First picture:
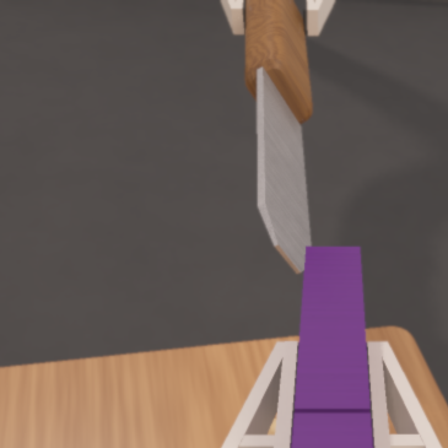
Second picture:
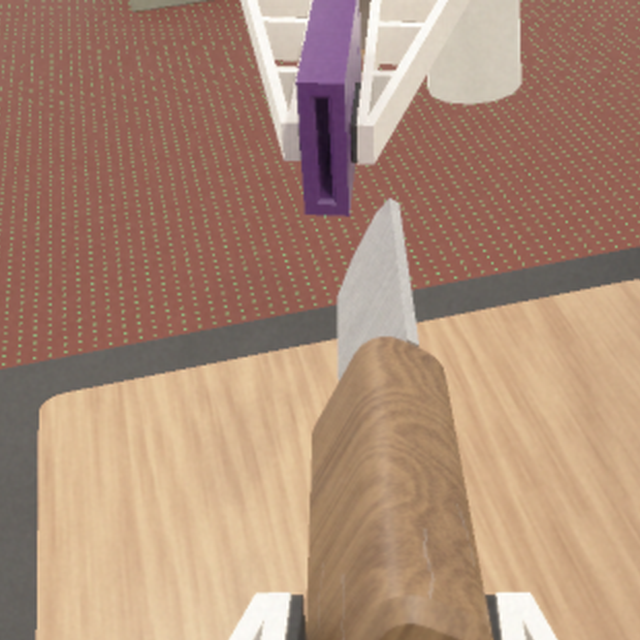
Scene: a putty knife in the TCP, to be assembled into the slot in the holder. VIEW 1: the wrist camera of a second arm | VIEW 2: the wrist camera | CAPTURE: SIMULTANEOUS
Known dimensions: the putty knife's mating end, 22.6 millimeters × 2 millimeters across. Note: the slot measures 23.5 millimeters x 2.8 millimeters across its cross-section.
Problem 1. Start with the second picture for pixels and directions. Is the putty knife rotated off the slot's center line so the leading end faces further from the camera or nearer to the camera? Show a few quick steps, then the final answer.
If it were straight, the putty knife would be seen about 33° from end-on
It's seen about 20° from end-on
Its tail end leans 33 - 20 = 13° nearer to the camera, so its leading end points further from the camera
So: Further
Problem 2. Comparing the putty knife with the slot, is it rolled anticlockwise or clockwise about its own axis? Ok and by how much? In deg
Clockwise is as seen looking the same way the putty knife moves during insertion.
Clockwise, 28°
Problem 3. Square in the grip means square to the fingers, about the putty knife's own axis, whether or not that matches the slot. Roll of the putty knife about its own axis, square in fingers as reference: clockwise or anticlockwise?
Clockwise
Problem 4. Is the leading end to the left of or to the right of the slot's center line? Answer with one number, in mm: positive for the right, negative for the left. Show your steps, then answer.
Leading end at [366, 236], slot at [323, 152]
Gap along the axis ≈ 26.9 mm
Pushed straight in, it lands at [373, 168]
Its miss has a component of 50.8 px to the right
Scale that way ≈ 4.62 px/mm
Offset = 50.8 / 4.62 = 11.0 mm
So: +11.0
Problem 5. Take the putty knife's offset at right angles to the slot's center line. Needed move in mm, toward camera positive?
1.6 mm
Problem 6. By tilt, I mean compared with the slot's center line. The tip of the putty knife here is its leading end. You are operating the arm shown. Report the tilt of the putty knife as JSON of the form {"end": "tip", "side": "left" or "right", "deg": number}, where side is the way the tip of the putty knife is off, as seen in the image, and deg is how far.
{"end": "tip", "side": "left", "deg": 3}
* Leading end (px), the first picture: [287, 259]
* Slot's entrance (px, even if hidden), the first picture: [332, 314]
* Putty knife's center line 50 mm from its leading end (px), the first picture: [281, 139]
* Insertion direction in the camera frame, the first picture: [0.04, 0.59, -0.80]
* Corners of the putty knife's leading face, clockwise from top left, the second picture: [376, 213], [380, 215], [357, 259], [352, 257]
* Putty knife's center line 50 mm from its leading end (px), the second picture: [373, 342]
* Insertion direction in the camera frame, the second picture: [0.00, -0.75, 0.66]
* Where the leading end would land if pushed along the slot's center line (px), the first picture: [280, 326]
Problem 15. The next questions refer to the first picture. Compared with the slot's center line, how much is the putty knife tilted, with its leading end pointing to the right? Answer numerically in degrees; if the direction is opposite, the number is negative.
+5
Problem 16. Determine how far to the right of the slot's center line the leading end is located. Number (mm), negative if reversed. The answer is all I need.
-10.4
